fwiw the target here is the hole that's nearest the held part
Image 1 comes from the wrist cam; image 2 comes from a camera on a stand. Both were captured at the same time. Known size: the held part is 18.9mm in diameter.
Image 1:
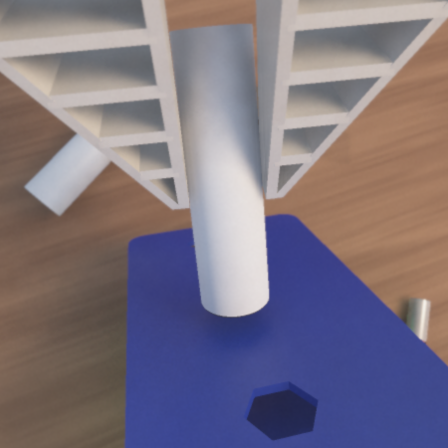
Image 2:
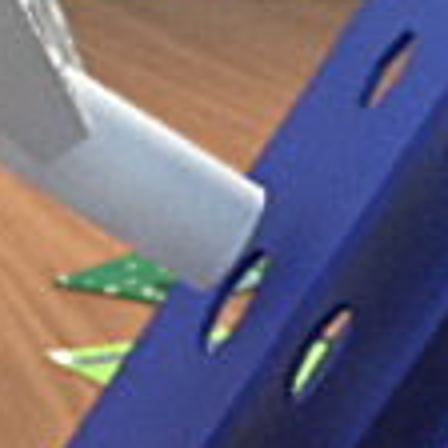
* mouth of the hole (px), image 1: [234, 298]
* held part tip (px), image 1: [235, 296]
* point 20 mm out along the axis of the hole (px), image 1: [229, 238]
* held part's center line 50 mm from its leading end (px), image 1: [218, 117]
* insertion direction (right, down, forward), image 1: [0.09, 0.94, 0.33]
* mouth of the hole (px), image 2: [230, 300]
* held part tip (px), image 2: [229, 240]
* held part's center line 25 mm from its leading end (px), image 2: [97, 157]
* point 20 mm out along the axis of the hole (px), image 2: [126, 235]
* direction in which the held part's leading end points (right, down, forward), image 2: [0.83, 0.52, 0.21]
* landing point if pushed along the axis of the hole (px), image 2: [260, 259]
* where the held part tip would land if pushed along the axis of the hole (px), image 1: [236, 314]

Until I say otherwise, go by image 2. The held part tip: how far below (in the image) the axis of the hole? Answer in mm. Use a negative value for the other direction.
-8.0

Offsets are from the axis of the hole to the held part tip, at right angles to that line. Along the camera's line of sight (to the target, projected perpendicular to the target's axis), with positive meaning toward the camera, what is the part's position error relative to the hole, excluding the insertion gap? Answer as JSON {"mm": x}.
{"mm": 2.4}
